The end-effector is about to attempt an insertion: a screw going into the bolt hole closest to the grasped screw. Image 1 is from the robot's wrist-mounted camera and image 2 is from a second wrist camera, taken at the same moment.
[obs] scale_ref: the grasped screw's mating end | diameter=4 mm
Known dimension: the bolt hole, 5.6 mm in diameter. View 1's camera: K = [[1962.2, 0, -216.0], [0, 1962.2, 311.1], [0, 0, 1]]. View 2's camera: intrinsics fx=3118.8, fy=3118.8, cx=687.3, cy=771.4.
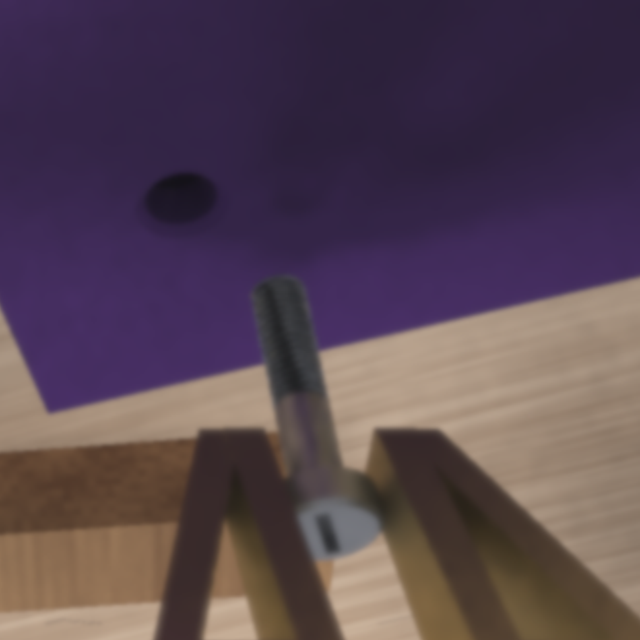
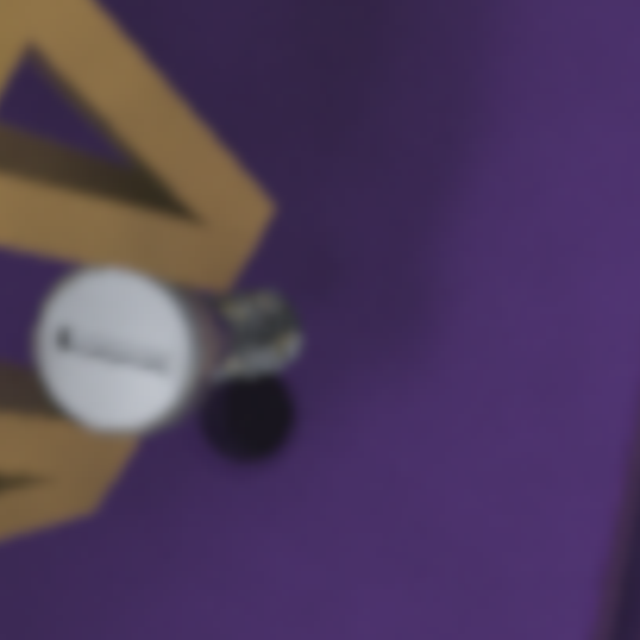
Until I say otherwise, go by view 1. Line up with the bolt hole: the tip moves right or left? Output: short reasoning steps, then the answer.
Tip at (277, 290), bolt hole at (182, 205)
Gap along the axis ≈ 7.7 mm
Pushed straight in, it lands at (261, 217)
Its miss has a component of 75.0 px right
Scale that way ≈ 13.37 px/mm
Offset = 75.0 / 13.37 = 5.6 mm
=> Left
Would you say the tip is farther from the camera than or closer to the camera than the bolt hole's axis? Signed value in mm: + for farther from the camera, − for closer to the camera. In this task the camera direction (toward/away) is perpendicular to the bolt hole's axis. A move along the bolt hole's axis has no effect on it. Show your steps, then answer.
View 1: tip at (277, 290), bolt hole at (182, 205)
View 2: tip at (265, 329), bolt hole at (240, 412)
Let g be the gap along the axis, d the offset away from view 1's camera, and s the offset to the right in view 1
s ≈ 5.6 mm
In view 1 it looks 7.5 mm out along the axis: 0.72 g + 0.7 d - 0.02 s = 7.5
In view 2 it looks -1.8 mm out along the axis: 0.36 g - 0.86 d - 0.37 s = -1.8
Solving: g = 7.7 mm, d = 2.9 mm
=> 2.9
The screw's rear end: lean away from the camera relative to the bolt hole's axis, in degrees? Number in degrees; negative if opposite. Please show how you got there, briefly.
Tip at (277, 290)
20 mm back along its center line: (324, 516)
If it were straight, that would be at (325, 507)
The difference has a component of 9.2 px farther from the camera
At about 8.59 px/mm, that's 9.2 / 8.59 = 1.1 mm
Its rear end leans asin(1.1 / 20) = 3° that way, so its tip points closer to the camera
=> 3
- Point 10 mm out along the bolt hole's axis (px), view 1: (200, 302)
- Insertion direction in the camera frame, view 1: [0.01, -0.74, 0.67]
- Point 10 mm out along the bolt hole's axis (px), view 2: (167, 421)
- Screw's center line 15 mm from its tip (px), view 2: (163, 343)
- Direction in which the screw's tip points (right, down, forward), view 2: [0.18, -0.18, 0.97]
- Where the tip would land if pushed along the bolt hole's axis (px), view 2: (317, 327)
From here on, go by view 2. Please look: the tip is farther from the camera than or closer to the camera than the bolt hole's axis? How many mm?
4.8 mm closer
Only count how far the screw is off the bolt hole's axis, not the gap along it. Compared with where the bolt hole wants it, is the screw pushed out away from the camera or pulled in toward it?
Pulled in
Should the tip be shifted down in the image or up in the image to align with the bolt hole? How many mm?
4.1 mm down
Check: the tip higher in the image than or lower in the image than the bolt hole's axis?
Higher
